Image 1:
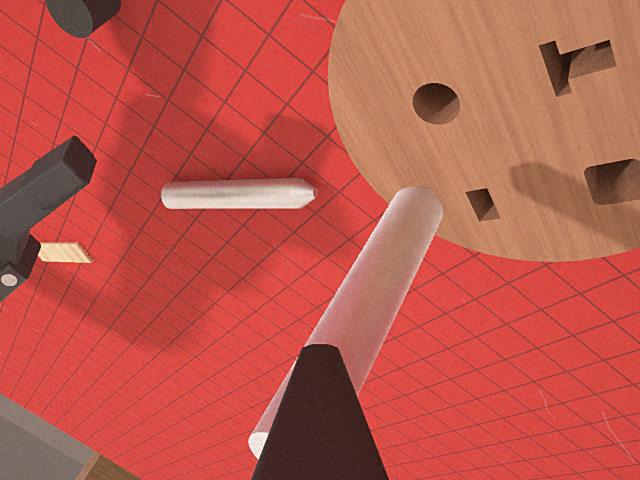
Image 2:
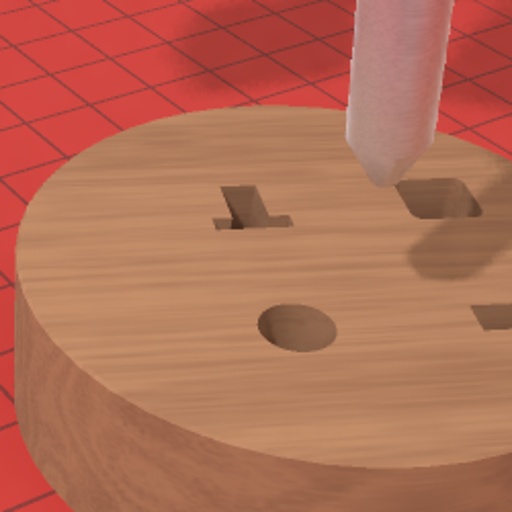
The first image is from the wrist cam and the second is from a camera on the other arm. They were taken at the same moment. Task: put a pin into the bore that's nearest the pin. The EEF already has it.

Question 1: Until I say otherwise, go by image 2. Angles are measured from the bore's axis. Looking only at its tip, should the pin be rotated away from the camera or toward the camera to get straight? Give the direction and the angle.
Toward the camera, 3°
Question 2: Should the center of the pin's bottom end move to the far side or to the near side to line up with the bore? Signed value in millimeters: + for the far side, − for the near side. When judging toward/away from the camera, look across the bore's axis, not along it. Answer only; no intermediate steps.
-3.9
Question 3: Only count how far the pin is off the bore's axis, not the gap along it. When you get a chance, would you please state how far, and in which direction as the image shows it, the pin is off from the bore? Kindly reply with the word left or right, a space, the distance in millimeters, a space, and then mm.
right 8.1 mm
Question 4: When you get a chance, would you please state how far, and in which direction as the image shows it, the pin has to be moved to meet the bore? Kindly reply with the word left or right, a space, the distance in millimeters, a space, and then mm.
left 8.1 mm
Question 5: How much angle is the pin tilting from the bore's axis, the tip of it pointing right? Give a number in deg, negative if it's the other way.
6
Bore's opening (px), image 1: [435, 104]
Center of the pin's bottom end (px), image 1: [426, 192]
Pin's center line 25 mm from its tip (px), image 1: [393, 253]
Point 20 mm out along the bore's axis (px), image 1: [417, 147]
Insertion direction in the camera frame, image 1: [0.36, -0.69, 0.63]
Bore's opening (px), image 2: [297, 327]
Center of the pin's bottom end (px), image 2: [384, 180]
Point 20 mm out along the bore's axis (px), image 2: [318, 223]
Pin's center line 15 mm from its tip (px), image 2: [394, 88]
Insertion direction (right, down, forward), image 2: [-0.01, 0.71, 0.70]
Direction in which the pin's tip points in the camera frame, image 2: [0.10, 0.70, 0.71]
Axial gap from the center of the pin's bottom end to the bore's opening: 26.8 mm
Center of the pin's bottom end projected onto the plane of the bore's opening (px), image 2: [349, 322]
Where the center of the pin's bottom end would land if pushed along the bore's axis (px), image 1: [450, 130]
